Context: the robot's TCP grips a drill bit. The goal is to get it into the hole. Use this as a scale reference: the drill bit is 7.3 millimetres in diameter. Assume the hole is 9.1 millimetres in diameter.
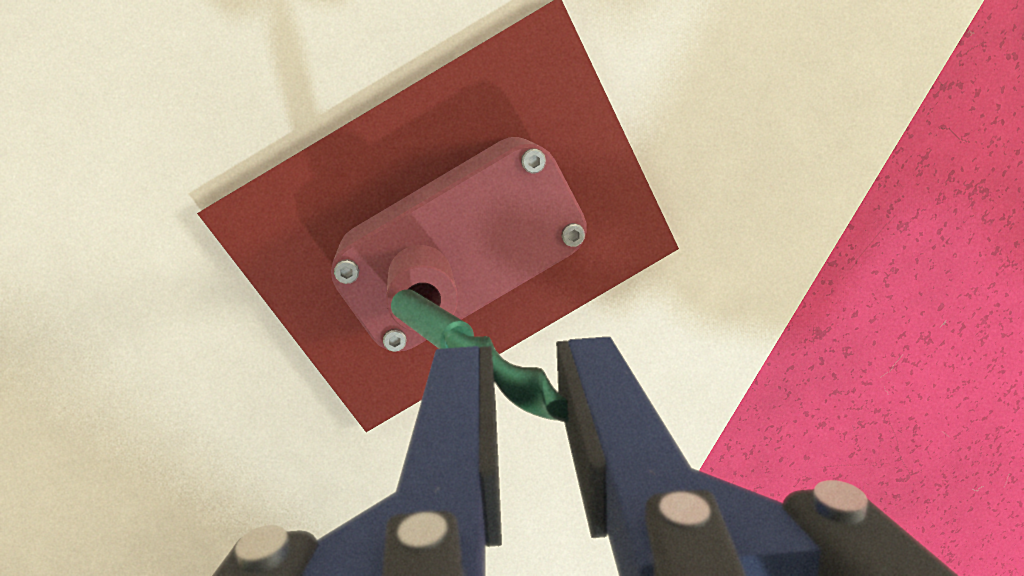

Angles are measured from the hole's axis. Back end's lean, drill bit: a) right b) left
a
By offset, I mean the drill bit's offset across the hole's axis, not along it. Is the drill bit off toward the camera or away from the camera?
toward the camera
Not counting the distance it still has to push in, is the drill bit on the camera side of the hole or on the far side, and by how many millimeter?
On the camera side, 0.8 mm.
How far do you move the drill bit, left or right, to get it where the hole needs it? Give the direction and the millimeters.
4.3 mm right
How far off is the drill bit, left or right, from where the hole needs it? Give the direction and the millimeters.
4.3 mm left
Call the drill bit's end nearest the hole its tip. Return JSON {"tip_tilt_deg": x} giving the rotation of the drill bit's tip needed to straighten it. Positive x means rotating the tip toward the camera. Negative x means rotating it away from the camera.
{"tip_tilt_deg": 4}
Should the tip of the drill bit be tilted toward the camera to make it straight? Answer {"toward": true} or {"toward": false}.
{"toward": true}
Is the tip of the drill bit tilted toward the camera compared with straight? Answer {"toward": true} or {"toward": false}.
{"toward": false}
